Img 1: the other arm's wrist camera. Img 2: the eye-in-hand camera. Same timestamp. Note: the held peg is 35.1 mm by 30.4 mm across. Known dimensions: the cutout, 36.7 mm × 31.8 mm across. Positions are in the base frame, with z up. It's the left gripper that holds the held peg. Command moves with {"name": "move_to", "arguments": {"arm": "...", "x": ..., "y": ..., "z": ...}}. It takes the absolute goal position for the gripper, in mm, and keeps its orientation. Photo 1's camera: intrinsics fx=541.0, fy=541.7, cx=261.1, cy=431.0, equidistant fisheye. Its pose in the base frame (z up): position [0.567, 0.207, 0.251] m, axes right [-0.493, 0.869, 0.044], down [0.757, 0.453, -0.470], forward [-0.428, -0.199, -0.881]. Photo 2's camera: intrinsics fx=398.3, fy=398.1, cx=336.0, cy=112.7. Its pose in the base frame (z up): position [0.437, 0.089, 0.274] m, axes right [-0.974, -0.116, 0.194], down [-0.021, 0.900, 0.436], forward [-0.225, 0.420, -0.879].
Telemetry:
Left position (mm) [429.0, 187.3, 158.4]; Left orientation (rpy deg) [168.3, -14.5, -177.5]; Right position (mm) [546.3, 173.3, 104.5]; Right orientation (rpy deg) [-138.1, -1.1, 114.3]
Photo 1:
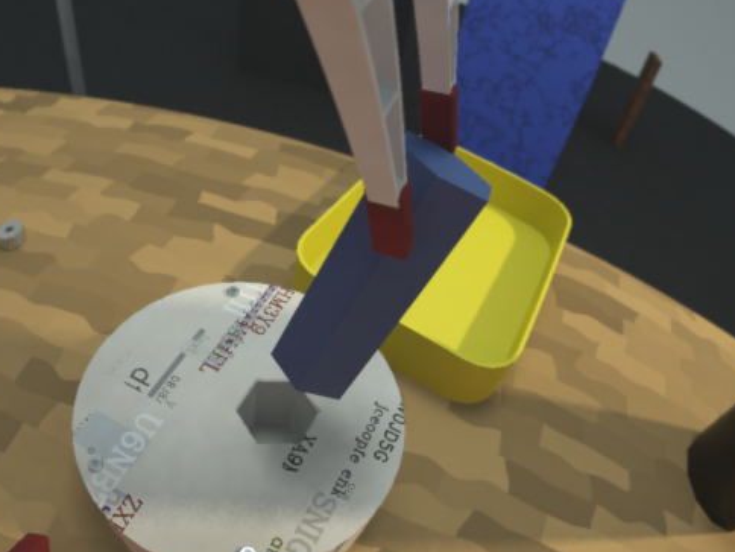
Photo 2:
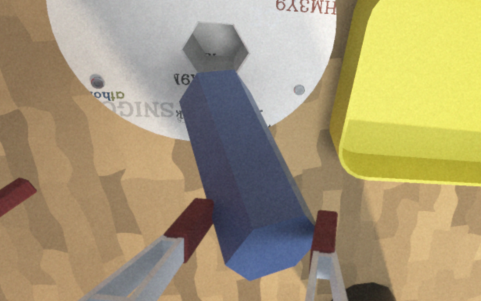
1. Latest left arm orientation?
[168.3, -14.5, -177.5]

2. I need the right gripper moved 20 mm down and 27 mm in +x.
{"name": "move_to", "arguments": {"arm": "right", "x": 573.3, "y": 173.3, "z": 84.5}}

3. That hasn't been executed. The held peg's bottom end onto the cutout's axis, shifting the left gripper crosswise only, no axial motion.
{"name": "move_to", "arguments": {"arm": "left", "x": 431.8, "y": 176.5, "z": 158.4}}
